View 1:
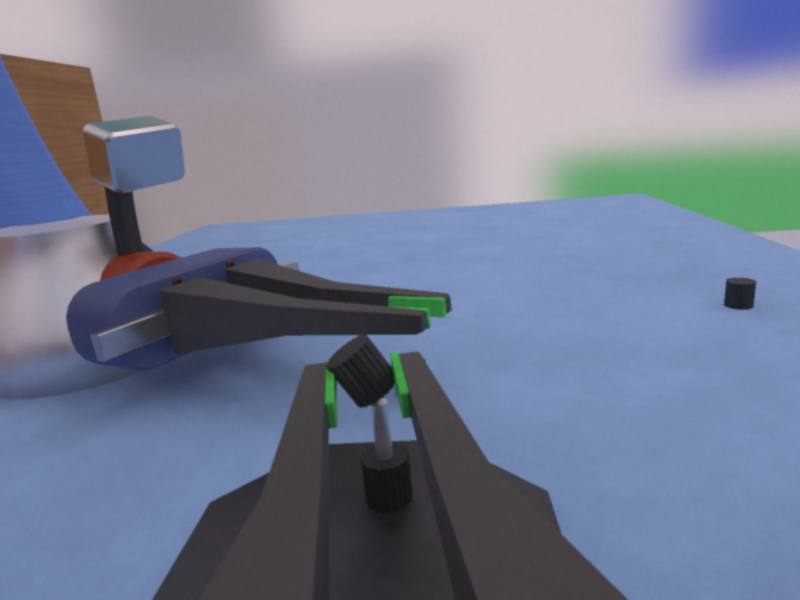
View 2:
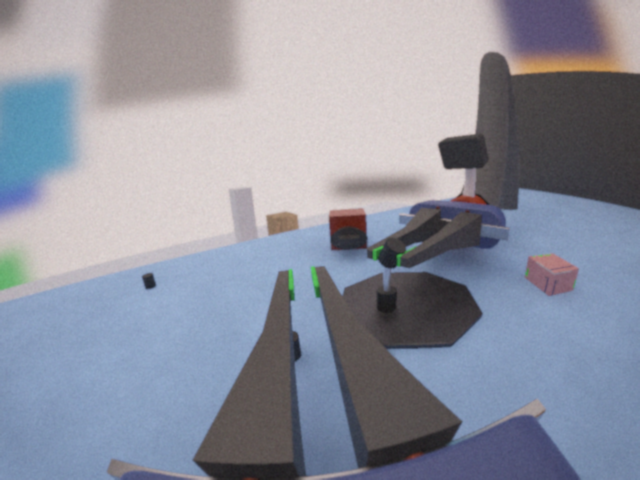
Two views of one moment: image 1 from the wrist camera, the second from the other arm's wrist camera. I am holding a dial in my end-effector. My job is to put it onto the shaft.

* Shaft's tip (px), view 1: (378, 402)
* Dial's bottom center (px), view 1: (377, 390)
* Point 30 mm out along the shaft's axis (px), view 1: (368, 307)
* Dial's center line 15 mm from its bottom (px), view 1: (347, 352)
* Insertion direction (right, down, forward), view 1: [0.09, 0.95, 0.30]
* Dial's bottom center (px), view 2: (387, 261)
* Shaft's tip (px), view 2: (387, 266)
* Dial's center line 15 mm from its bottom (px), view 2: (396, 245)
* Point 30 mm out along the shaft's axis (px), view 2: (387, 224)
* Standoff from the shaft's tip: 4 mm
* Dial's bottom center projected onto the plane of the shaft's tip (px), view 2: (387, 266)
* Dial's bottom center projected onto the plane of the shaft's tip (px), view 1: (378, 402)

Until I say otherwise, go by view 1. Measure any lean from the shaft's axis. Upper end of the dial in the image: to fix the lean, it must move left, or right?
right

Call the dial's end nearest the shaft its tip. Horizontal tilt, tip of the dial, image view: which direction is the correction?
Left

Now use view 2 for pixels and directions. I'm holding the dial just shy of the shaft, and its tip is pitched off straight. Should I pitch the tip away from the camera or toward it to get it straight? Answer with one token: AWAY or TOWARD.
TOWARD

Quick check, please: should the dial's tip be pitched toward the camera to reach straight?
Yes
